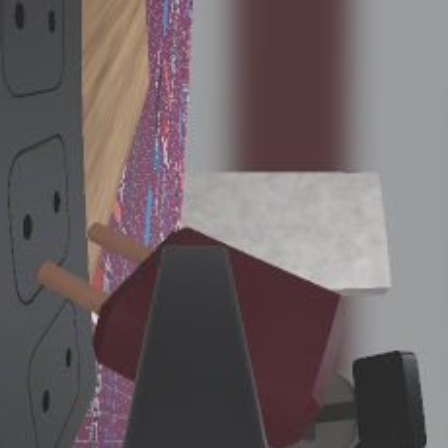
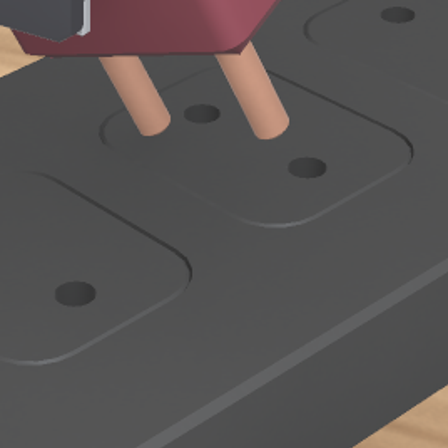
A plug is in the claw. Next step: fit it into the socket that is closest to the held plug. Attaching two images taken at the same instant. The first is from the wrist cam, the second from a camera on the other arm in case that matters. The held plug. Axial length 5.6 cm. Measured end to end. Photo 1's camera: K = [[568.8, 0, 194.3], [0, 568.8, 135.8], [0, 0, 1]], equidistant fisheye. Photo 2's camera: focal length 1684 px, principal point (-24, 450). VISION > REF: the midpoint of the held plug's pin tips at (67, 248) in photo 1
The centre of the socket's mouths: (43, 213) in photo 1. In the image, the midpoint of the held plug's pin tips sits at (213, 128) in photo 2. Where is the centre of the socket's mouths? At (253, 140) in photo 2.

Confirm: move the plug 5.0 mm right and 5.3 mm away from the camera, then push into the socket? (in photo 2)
No. Tilt the plug's back end 24° right and 5° away from the camera, pivoting on its tip. Roll it 12° clockwise, as seen from its back end. Then make that move, and guide it straight in.
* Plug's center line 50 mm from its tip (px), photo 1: (295, 359)
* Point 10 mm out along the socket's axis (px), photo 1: (91, 215)
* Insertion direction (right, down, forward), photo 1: [-1.00, -0.01, 0.06]
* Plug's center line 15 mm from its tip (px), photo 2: (163, 34)
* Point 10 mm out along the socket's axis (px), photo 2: (255, 70)
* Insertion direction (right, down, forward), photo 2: [0.07, 0.75, 0.65]
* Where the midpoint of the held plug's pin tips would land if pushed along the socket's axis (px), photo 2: (212, 161)
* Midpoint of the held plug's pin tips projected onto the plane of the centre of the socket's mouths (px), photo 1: (45, 247)
